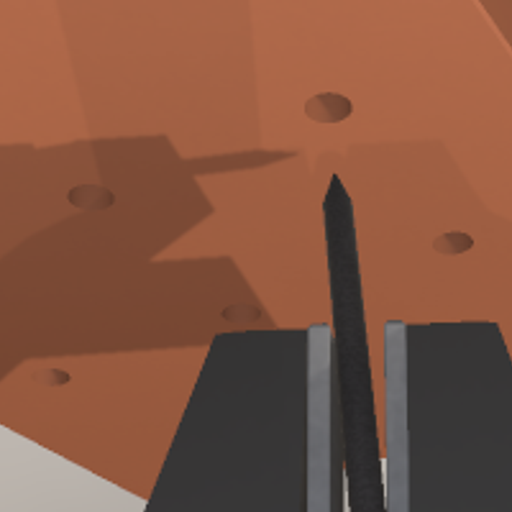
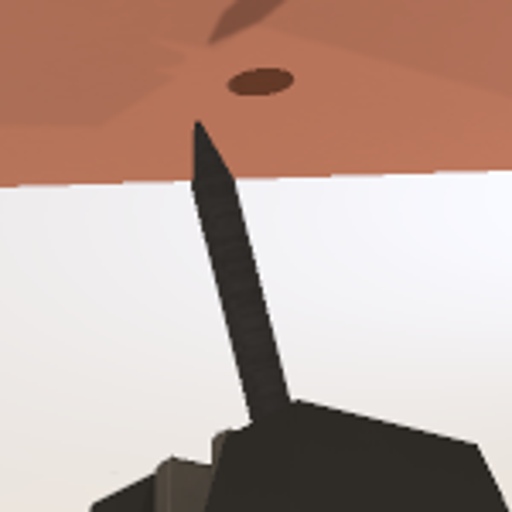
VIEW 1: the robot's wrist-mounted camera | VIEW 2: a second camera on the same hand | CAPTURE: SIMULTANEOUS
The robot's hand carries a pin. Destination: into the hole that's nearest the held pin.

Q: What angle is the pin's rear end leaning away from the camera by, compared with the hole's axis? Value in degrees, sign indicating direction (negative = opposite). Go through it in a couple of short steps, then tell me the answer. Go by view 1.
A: If it were straight, the pin would be seen about 53° from end-on
It's seen about 42° from end-on
Its rear end leans 53 - 42 = 11° nearer to the camera, so its tip points further from the camera
So: -11

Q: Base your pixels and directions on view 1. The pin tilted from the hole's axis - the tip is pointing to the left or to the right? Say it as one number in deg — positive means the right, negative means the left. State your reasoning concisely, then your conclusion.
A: Tip at (334, 175)
30 mm back along its center line: (361, 445)
If it were straight, that would be at (347, 487)
The difference has a component of 15.1 px to the right
At about 13.31 px/mm, that's 15.1 / 13.31 = 1.1 mm
Its rear end leans asin(1.1 / 30) = 2° that way, so its tip points to the left
So: -2

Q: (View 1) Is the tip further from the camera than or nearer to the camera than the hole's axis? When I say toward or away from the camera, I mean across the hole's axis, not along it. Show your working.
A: View 1: tip at (334, 175), hole at (328, 108)
View 2: tip at (197, 121), hole at (260, 82)
Let g be the gap along the axis, d the offset away from view 1's camera, and s the offset to the right in view 1
s ≈ 0.3 mm
In view 1 it looks 6.0 mm out along the axis: 0.77 g + 0.63 d = 6.0
In view 2 it looks 1.9 mm out along the axis: 0.92 g - 0.27 d + 0.29 s = 1.9
Solving: g = 3.5 mm, d = 5.2 mm
So: further
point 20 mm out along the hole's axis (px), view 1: (335, 303)
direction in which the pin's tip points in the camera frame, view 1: [-0.14, -0.70, 0.70]
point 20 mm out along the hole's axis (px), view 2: (301, 393)
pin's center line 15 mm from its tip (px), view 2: (259, 364)
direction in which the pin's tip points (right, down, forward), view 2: [-0.26, -0.96, 0.09]
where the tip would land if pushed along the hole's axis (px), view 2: (190, 68)
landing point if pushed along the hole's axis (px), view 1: (333, 144)
